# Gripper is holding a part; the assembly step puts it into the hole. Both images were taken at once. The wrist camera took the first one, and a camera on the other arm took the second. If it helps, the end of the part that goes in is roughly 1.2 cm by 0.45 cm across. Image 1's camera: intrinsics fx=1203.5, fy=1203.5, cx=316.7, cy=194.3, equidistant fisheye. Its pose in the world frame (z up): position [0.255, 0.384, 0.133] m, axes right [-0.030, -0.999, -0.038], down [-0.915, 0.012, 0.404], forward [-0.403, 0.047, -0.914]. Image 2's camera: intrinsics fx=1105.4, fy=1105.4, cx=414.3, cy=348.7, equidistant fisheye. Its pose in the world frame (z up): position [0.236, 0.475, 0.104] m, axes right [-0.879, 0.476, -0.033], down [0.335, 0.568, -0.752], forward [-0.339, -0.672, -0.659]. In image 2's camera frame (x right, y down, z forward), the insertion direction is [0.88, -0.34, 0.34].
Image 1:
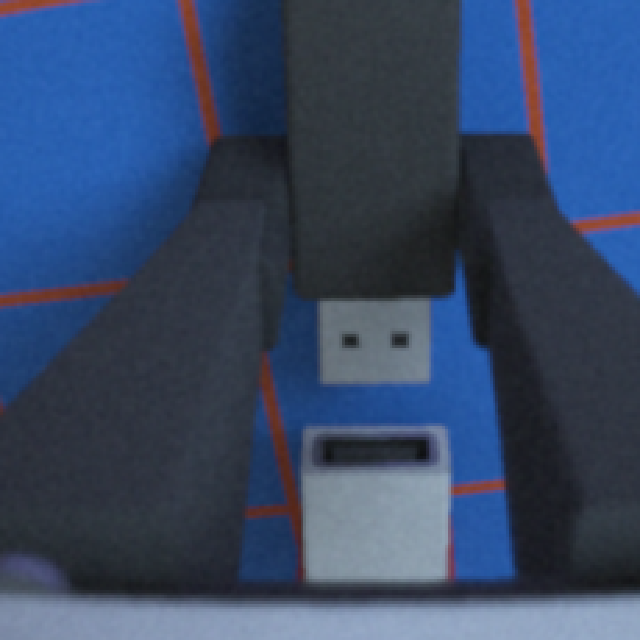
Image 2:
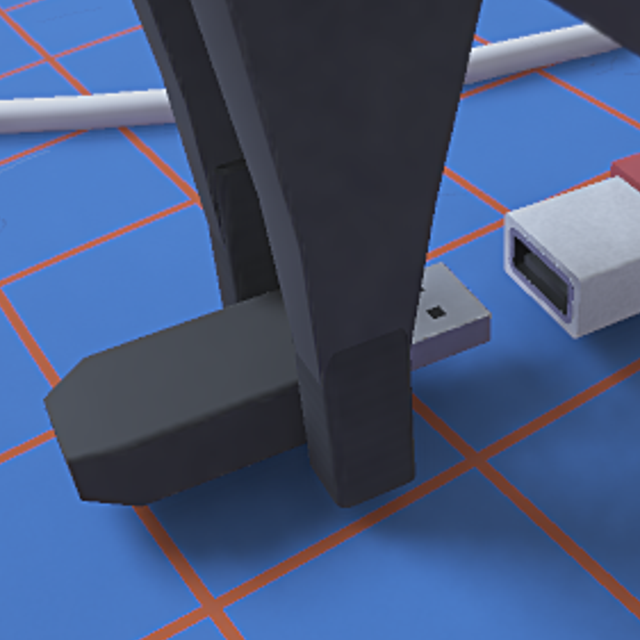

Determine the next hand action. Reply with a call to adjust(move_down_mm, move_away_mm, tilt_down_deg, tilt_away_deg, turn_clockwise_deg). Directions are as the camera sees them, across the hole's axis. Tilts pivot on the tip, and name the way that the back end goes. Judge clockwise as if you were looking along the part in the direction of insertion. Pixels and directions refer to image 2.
adjust(0.2, 0.1, 0, 0, 0)
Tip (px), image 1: (375, 373)
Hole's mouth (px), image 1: (375, 450)
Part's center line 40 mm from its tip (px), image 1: (371, 25)
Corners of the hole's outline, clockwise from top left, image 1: (322, 438), (428, 437), (430, 462), (320, 463)
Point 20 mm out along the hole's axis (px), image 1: (374, 300)
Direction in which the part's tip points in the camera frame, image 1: [0.03, 0.91, 0.41]
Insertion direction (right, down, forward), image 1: [0.03, 0.91, 0.40]
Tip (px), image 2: (466, 300)
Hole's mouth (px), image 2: (540, 274)
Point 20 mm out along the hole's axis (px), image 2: (400, 326)
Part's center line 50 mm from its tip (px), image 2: (74, 444)
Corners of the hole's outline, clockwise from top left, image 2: (513, 233), (569, 285), (567, 317), (513, 265)
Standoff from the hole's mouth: 11 mm
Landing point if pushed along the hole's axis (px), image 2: (539, 273)
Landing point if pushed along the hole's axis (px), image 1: (375, 451)
